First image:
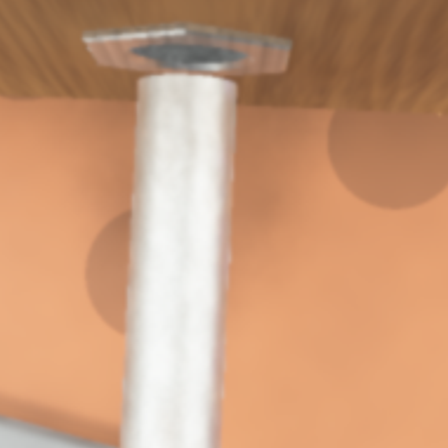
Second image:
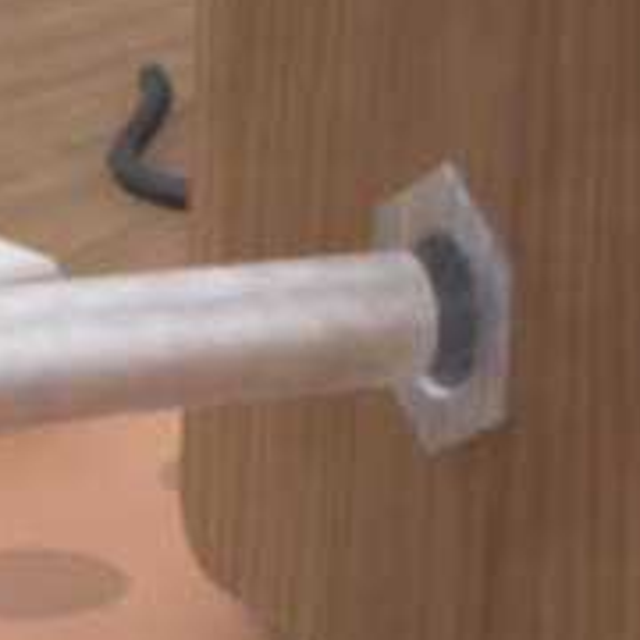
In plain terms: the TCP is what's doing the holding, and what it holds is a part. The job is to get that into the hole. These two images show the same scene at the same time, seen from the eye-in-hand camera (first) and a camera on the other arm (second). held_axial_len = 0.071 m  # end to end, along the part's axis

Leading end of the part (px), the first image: (187, 84)
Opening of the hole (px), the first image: (188, 58)
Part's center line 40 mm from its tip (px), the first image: (171, 421)
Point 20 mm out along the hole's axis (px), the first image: (181, 223)
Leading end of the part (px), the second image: (404, 316)
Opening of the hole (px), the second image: (435, 311)
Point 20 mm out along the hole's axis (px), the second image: (235, 333)
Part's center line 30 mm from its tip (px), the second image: (94, 348)
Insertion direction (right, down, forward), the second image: [0.83, -0.06, 0.55]
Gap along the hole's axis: 3 mm
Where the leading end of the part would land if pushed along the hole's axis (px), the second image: (435, 312)
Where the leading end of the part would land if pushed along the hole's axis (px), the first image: (188, 58)
